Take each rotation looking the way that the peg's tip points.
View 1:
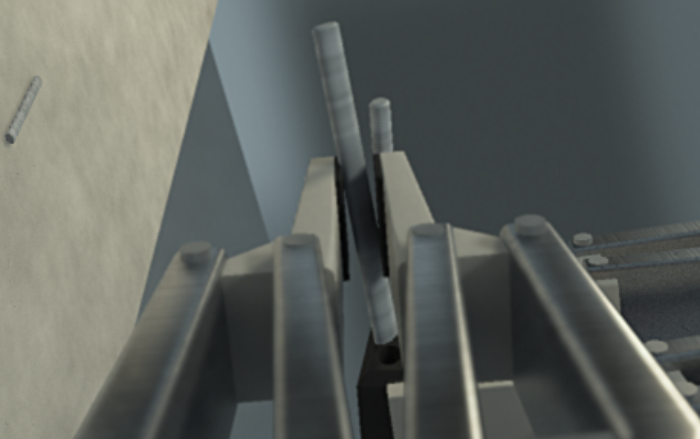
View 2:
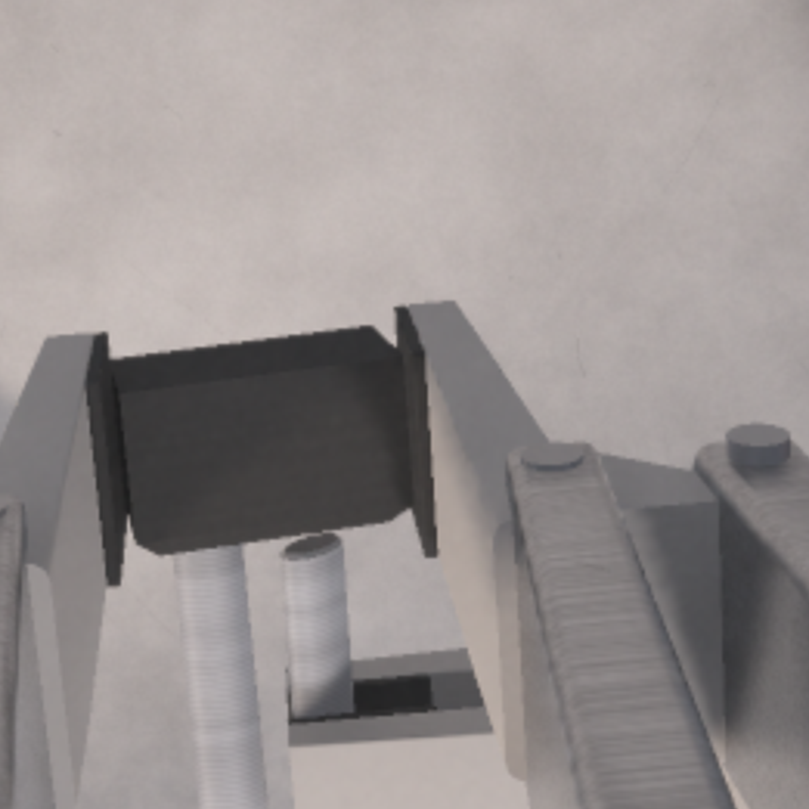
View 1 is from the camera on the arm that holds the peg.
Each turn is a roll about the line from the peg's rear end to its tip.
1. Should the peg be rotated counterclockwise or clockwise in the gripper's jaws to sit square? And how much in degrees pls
Counterclockwise, 30°
